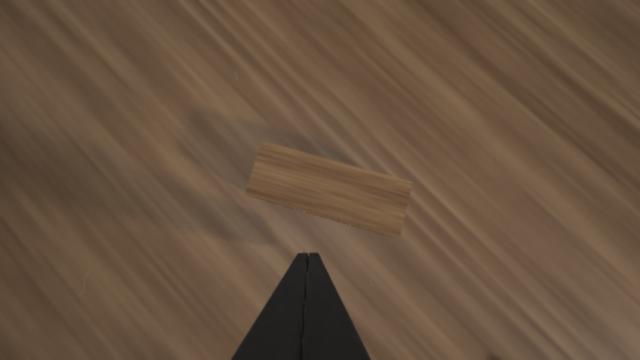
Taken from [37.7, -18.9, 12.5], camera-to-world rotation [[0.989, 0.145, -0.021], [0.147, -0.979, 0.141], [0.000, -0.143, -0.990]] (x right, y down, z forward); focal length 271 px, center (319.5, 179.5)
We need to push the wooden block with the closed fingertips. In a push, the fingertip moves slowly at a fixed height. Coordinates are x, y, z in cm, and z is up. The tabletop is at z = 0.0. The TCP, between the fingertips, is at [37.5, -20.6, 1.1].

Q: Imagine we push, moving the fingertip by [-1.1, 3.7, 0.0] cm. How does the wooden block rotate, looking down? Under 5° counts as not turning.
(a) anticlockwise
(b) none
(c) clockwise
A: c

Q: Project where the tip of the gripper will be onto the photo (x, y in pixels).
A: [296, 169]
